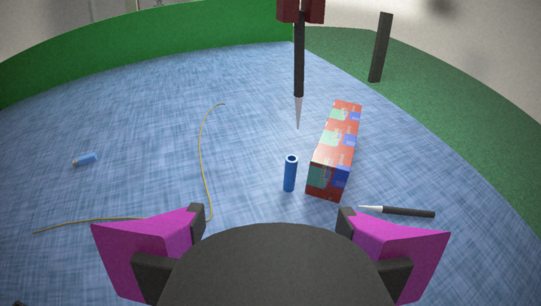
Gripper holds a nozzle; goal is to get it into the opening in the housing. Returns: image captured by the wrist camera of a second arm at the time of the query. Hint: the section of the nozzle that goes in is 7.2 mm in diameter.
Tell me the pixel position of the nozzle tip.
(297, 129)

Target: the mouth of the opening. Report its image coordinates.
(291, 158)

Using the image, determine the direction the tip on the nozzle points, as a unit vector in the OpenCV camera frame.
[0.01, 0.91, 0.42]

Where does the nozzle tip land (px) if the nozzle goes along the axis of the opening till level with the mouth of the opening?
(293, 166)

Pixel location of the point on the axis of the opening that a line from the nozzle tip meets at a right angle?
(295, 121)

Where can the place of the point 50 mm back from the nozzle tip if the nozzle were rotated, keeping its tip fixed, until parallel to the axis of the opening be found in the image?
(303, 75)

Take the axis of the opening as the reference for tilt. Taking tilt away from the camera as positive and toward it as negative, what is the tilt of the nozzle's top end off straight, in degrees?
+14°

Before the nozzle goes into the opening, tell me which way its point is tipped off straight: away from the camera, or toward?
Toward

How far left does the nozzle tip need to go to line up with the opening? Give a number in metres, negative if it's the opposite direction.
+0.0026

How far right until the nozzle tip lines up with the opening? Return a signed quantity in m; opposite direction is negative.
-0.0026

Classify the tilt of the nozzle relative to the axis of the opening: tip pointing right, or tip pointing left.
Right

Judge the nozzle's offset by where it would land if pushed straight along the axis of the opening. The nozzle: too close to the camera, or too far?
Too close

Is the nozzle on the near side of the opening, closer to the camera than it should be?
Yes
